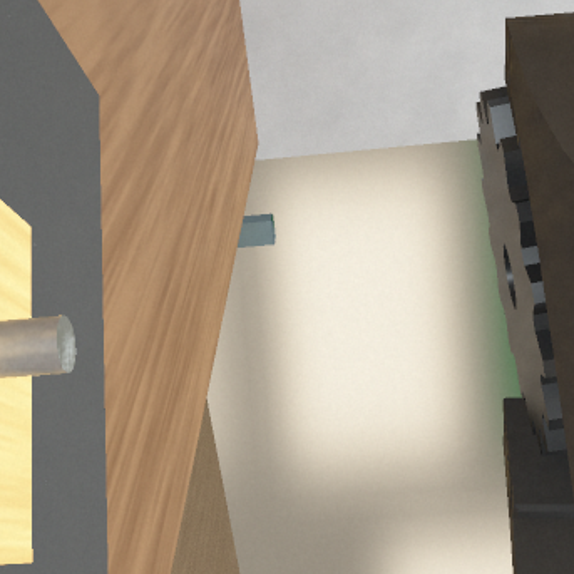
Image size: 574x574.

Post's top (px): (66, 344)
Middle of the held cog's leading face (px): (509, 276)
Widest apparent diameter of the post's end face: 57 px
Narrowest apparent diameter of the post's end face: 19 px
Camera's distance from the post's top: 12.2 cm
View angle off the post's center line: 72°
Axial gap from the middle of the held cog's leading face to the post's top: 54.4 mm
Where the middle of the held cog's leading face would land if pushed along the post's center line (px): (51, 314)

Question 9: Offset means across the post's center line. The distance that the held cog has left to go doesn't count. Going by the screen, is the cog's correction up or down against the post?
The correction is down on the screen.

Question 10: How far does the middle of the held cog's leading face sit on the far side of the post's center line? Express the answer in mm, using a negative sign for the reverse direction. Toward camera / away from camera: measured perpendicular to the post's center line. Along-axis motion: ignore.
-4.5

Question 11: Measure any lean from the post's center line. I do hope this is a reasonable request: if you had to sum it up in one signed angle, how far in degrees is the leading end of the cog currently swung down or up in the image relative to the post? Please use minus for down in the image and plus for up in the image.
-6°

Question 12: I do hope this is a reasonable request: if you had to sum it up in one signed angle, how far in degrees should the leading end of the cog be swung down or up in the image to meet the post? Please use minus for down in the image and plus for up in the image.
+6°

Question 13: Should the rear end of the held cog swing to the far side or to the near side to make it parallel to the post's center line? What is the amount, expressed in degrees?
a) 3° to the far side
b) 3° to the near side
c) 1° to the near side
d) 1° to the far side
a

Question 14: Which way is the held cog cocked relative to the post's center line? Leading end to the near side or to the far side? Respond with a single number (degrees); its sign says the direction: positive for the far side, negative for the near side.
3
